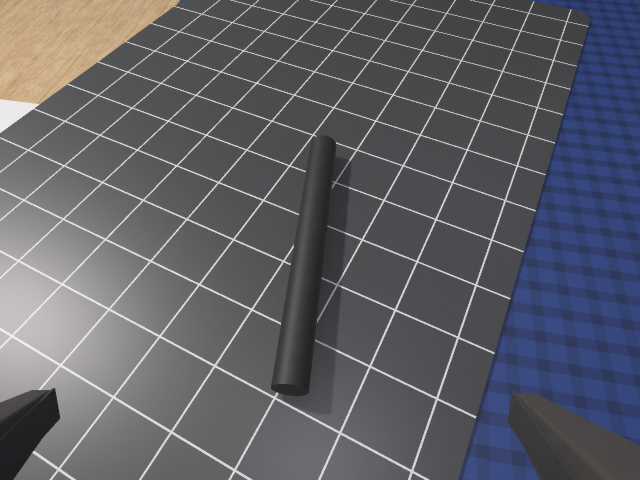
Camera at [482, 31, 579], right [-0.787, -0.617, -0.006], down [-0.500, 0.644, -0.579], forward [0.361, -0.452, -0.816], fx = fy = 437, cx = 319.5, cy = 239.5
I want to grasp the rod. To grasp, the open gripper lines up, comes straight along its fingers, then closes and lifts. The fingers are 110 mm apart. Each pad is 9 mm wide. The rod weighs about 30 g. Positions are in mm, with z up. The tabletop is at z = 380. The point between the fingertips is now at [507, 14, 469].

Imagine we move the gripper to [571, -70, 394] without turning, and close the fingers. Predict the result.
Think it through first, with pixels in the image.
Open fingertips: [201, 235] and [411, 235]
Their height above the table: 14 mm
Way in: clear.
The fingers overlap it by 9 mm from their tips.
Width at the pads: 15 mm
Once gripped, the pads press on it about 15° from head-on.
Weight: about 30 g
Center of mass: [309, 244]
The pads can hold that.
Answer: It's held firmly, and lifts cleanly.

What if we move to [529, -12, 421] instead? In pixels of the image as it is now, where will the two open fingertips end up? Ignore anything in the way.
[149, 346] and [439, 347]

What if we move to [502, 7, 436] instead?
[142, 422] and [497, 425]

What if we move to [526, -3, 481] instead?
[53, 288] and [484, 290]
